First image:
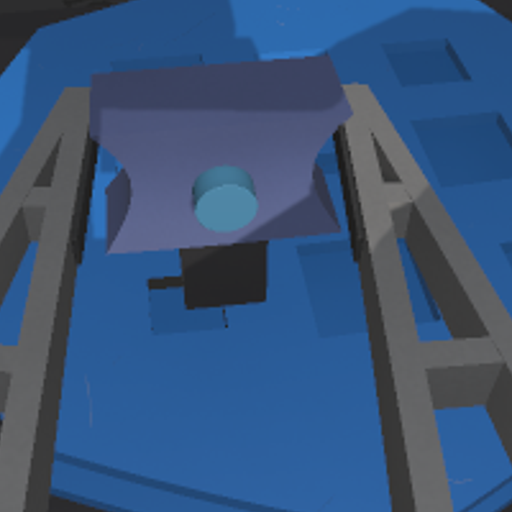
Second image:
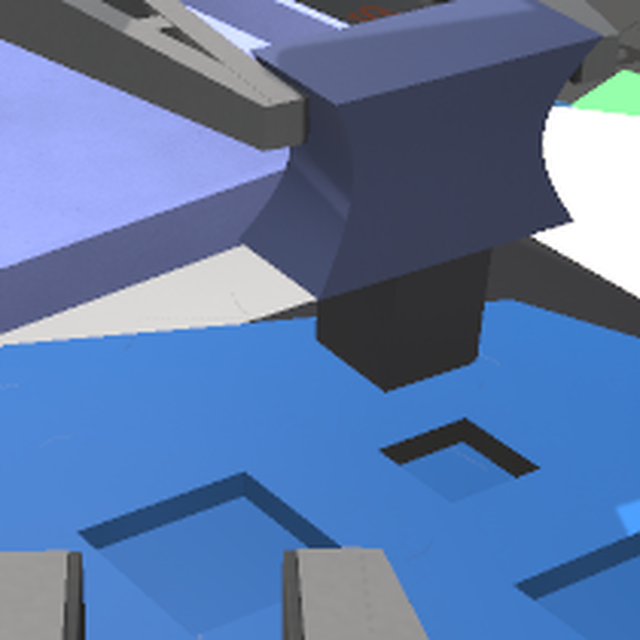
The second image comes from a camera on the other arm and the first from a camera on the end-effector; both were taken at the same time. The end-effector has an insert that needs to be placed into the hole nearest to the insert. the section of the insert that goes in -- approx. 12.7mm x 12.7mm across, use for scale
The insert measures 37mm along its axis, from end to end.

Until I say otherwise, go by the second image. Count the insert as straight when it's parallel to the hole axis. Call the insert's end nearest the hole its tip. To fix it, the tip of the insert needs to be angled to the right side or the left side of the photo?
It needs to be angled to the right side.

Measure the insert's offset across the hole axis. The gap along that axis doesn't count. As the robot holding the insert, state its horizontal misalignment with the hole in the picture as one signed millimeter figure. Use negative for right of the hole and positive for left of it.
+8.0 mm

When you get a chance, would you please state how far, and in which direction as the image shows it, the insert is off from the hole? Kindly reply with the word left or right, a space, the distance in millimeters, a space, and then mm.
left 8.0 mm

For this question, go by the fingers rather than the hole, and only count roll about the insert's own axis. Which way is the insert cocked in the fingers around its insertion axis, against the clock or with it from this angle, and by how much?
Against the clock, 6°
